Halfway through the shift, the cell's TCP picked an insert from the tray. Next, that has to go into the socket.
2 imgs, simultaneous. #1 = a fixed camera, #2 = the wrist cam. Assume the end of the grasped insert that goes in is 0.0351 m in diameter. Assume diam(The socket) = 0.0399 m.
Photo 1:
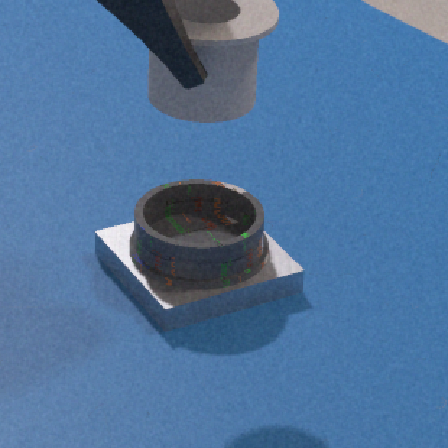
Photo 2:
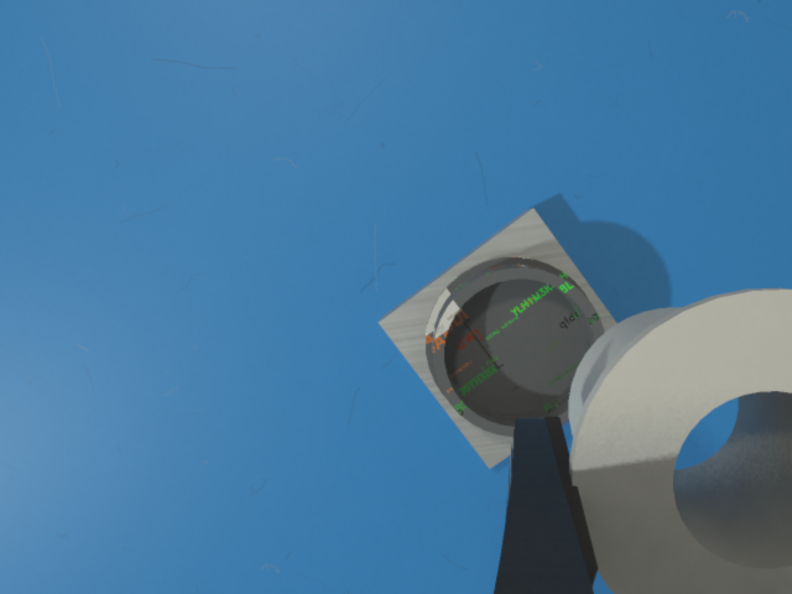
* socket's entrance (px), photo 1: (199, 212)
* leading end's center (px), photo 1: (202, 97)
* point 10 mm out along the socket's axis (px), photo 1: (200, 188)
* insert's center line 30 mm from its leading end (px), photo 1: (204, 14)
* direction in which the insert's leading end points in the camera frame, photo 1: [-0.14, 0.82, 0.56]
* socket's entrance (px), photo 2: (519, 354)
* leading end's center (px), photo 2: (670, 407)
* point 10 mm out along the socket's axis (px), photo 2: (525, 362)
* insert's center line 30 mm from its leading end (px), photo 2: (758, 474)
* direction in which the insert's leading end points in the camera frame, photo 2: [0.07, -0.11, 0.99]
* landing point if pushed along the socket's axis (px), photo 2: (586, 343)
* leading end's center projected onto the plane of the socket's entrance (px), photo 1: (200, 239)
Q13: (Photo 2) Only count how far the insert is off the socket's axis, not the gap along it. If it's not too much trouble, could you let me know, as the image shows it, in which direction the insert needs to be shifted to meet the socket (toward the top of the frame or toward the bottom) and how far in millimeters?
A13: Toward the bottom of the frame, 2.9 mm
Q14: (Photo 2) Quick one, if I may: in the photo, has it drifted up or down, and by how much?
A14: Up, 2.9 mm
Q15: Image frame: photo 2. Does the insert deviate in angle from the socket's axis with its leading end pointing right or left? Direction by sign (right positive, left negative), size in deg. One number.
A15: 1
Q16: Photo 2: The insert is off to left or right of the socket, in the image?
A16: Right
